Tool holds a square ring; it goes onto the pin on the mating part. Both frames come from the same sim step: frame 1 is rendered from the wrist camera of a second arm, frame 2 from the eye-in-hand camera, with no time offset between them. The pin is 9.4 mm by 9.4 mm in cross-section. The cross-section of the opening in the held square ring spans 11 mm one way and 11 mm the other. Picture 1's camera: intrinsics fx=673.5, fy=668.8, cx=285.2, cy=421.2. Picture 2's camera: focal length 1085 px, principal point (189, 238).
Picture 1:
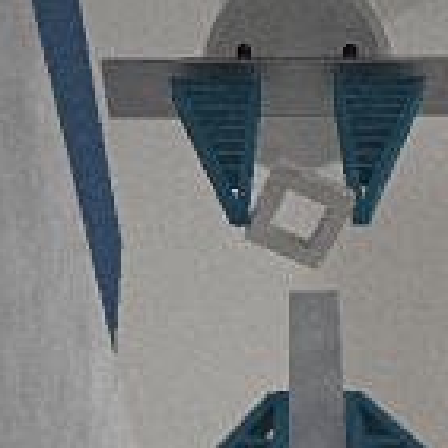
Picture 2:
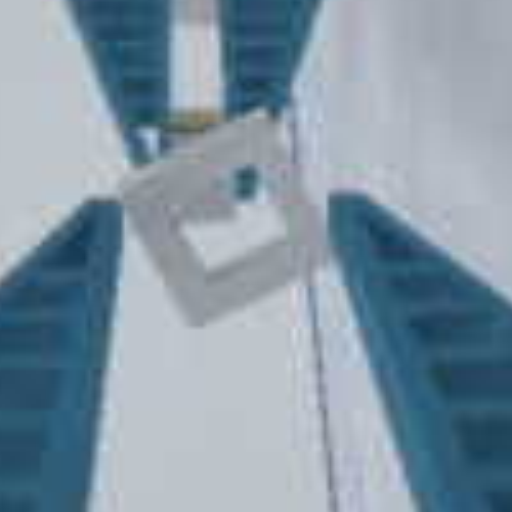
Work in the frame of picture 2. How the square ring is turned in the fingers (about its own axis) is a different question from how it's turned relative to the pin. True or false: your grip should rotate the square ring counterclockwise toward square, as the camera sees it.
False

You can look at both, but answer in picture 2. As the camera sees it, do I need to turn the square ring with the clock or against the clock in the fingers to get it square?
with

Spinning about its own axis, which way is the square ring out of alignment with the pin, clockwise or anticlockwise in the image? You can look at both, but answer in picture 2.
It's out anticlockwise.

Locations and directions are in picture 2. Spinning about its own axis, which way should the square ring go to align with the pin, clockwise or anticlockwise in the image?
It should go clockwise.

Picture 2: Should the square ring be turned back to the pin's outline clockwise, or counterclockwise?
clockwise

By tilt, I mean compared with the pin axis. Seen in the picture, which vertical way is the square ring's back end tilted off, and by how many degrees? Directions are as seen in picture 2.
Down, 12.2°

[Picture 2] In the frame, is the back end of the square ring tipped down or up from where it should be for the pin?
down

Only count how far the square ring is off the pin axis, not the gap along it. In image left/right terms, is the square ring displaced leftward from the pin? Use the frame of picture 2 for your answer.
No

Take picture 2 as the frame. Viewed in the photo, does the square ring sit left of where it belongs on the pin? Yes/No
No

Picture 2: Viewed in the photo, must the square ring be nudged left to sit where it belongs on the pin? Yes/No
Yes
